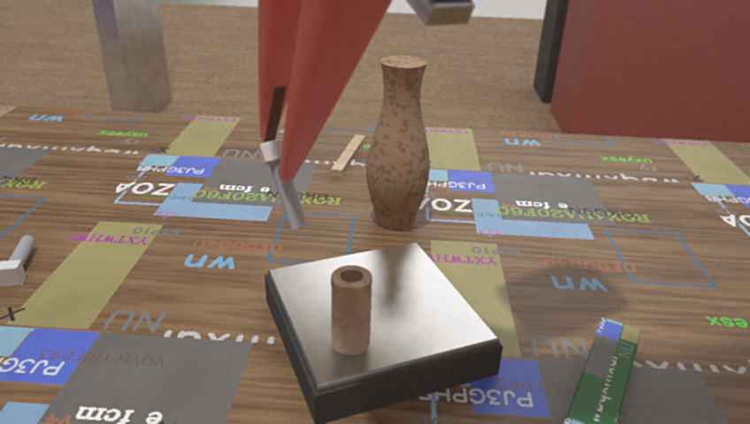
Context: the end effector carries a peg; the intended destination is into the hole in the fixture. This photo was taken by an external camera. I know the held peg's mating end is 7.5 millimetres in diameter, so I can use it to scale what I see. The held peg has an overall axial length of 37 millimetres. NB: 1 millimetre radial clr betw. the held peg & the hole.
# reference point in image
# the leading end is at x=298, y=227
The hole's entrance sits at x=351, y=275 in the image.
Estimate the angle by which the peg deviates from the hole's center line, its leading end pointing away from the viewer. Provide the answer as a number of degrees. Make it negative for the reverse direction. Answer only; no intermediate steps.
-30
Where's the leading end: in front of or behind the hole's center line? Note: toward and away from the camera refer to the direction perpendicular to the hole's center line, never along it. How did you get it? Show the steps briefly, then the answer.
Leading end at x=298, y=227, hole at x=351, y=275
Gap along the axis ≈ 12.2 mm
Pushed straight in, it lands at x=299, y=252
Its miss has a component of 24.4 px away from the viewer
Scale that way ≈ 1.33 px/mm
Offset = 24.4 / 1.33 = 18.3 mm
So: behind
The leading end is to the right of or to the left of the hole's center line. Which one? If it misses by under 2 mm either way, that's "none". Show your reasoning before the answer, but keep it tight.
Leading end at x=298, y=227, hole at x=351, y=275
Gap along the axis ≈ 12.2 mm
Pushed straight in, it lands at x=299, y=252
Its miss has a component of 51.9 px to the left
Scale that way ≈ 2.39 px/mm
Offset = 51.9 / 2.39 = 21.7 mm
So: left
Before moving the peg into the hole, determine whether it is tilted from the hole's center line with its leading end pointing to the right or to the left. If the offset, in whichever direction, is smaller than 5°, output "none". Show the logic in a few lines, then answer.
Leading end at x=298, y=227
30 mm back along its center line: x=277, y=160
If it were straight, that would be at x=296, y=162
The difference has a component of 21.5 px to the left
At about 2.46 px/mm, that's 21.5 / 2.46 = 8.7 mm
Its top leans asin(8.7 / 30) = 17° that way, so its leading end points to the right
So: right
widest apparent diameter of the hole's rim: 23 px
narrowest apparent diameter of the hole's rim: 13 px
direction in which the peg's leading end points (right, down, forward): [0.30, 0.95, 0.01]
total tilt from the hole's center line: 34°
